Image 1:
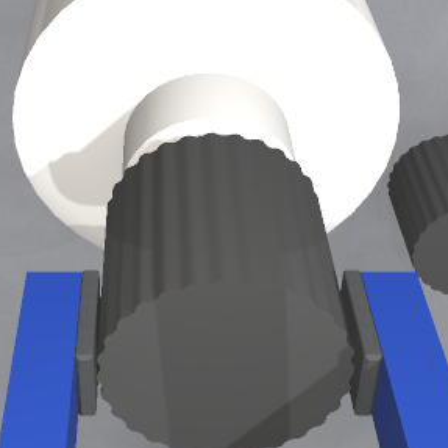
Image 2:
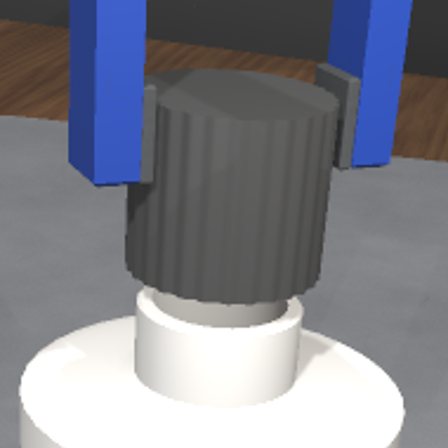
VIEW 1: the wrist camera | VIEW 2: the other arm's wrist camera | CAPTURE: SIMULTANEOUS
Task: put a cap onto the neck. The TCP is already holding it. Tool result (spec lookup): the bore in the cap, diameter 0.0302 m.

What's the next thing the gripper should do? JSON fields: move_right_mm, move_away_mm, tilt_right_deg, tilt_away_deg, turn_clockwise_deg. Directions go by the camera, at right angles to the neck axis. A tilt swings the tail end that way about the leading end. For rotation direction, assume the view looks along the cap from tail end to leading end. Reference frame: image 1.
{"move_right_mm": 0.0, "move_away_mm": -0.1, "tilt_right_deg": 0, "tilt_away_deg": 0, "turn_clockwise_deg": 0}
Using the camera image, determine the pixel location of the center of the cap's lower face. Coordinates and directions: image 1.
[212, 219]
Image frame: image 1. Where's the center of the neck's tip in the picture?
[210, 192]
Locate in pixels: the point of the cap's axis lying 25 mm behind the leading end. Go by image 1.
[222, 344]
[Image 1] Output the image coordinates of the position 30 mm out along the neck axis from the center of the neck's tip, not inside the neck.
[222, 336]
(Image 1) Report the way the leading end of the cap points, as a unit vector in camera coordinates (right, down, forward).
[0.00, -0.51, 0.86]
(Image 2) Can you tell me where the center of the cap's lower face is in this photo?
[222, 266]
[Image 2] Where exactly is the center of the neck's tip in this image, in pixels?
[220, 300]
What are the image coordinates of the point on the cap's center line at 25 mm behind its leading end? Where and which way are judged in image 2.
[233, 122]
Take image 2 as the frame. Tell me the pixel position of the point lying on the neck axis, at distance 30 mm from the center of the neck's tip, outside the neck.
[232, 130]
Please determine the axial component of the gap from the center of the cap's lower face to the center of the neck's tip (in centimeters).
0.63 cm
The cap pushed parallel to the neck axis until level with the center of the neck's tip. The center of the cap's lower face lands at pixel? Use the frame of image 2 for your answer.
[220, 299]
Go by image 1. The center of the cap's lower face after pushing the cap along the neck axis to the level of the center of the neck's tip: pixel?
[210, 193]
